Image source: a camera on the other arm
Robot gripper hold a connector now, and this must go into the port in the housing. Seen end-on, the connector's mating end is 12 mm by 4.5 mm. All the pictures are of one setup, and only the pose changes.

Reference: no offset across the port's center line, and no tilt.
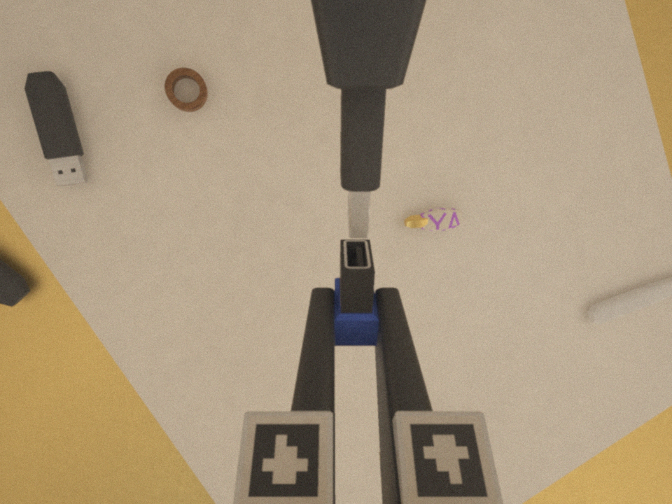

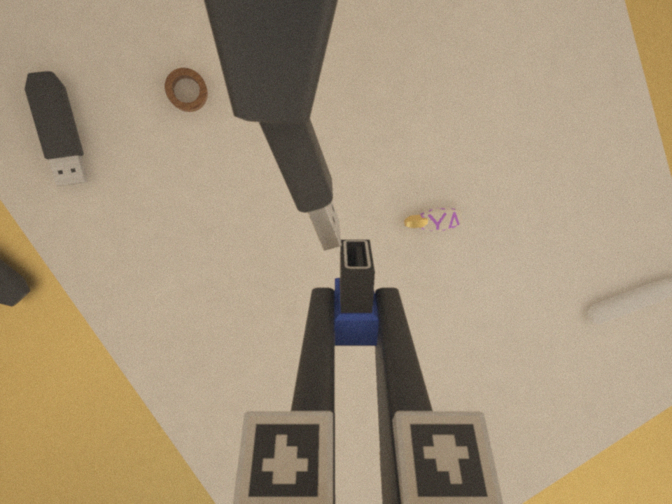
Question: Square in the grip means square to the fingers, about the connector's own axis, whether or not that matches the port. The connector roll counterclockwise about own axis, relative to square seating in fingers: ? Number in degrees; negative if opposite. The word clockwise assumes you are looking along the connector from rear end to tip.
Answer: -1
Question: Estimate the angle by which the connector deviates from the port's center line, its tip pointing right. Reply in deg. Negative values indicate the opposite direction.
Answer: 18
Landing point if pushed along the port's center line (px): (331, 249)
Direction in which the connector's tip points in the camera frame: [0.31, 0.75, 0.58]
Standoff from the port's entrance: 0.43 cm

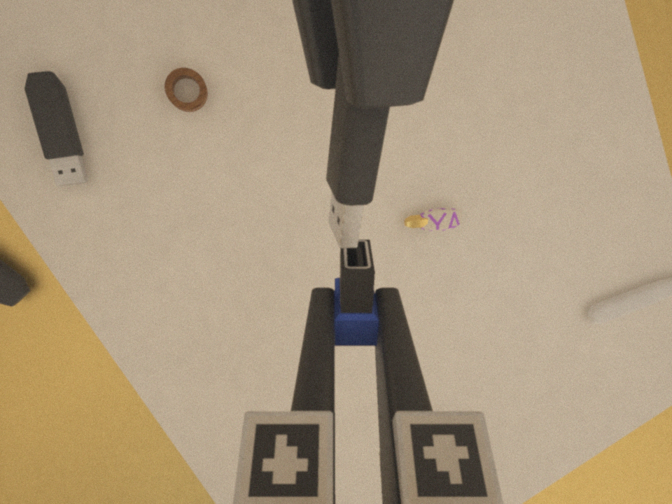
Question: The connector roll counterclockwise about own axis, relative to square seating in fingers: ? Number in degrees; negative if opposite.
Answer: -6
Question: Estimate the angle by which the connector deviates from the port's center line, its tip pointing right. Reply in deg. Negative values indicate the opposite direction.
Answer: -6
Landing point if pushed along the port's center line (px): (341, 252)
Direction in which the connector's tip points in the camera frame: [-0.11, 0.81, 0.58]
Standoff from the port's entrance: 0.52 cm

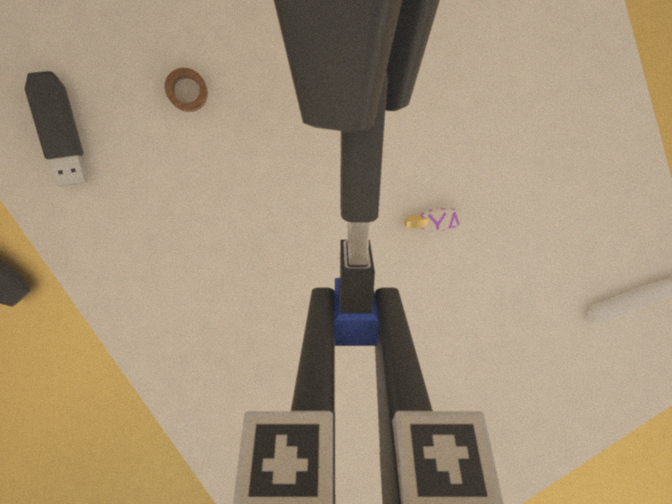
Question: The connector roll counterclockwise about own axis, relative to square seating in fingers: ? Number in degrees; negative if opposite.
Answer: 27
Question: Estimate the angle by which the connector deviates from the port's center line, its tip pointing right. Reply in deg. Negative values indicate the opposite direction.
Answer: 0
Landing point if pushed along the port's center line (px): (356, 253)
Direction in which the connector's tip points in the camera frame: [0.00, 0.85, 0.53]
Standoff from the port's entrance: 0.02 cm

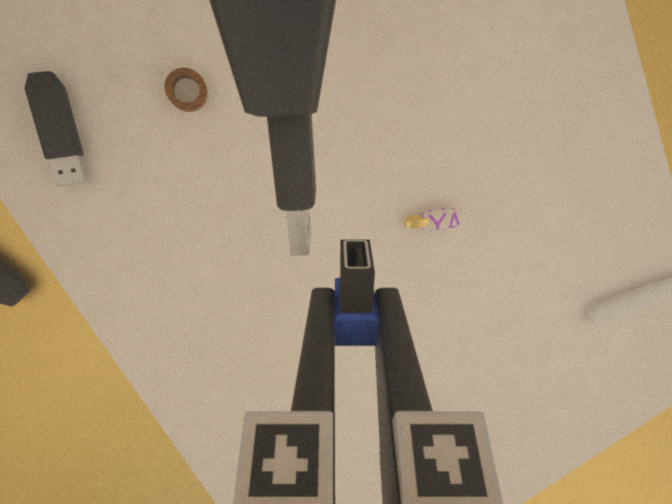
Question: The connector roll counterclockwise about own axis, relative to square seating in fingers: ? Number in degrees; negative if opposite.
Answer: 0
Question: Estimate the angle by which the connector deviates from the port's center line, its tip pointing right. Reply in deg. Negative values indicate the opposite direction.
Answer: 2
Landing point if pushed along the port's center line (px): (301, 253)
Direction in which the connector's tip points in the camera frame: [0.04, 0.87, 0.50]
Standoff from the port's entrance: 0.27 cm
